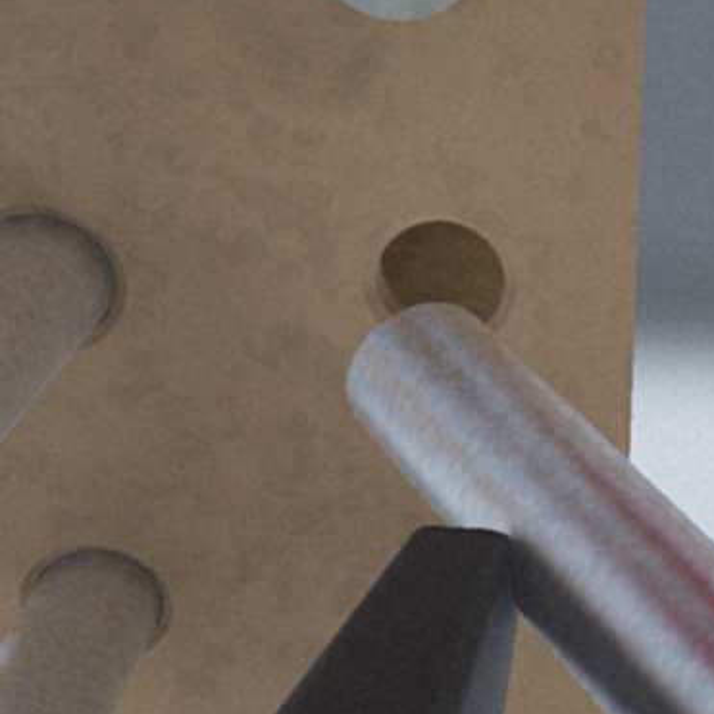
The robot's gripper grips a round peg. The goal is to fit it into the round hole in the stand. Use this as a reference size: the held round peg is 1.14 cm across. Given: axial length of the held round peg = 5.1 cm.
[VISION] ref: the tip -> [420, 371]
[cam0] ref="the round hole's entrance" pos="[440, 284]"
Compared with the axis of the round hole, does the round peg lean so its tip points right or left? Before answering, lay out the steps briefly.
Tip at [420, 371]
30 mm back along its center line: [650, 613]
If it were straight, that would be at [377, 604]
The difference has a component of 279.2 px right
At about 17.96 px/mm, that's 279.2 / 17.96 = 15.5 mm
Its back end leans asin(15.5 / 30) = 31° that way, so its tip points left
So: Left
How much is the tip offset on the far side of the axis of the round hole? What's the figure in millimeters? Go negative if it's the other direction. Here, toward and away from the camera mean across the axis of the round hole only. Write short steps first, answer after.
Tip at [420, 371], round hole at [440, 284]
Gap along the axis ≈ 25.8 mm
Pushed straight in, it lands at [442, 256]
Its miss has a component of 27.7 px to the near side
Scale that way ≈ 10.1 px/mm
Offset = 27.7 / 10.1 = 2.7 mm
So: -2.7
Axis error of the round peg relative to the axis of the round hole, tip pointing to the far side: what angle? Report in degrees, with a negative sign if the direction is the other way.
-3
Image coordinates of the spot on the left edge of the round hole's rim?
[375, 272]
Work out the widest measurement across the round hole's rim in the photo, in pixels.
130
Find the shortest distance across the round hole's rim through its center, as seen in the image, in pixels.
117
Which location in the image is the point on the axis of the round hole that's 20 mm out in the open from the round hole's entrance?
[424, 372]
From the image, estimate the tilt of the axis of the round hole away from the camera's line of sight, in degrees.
21
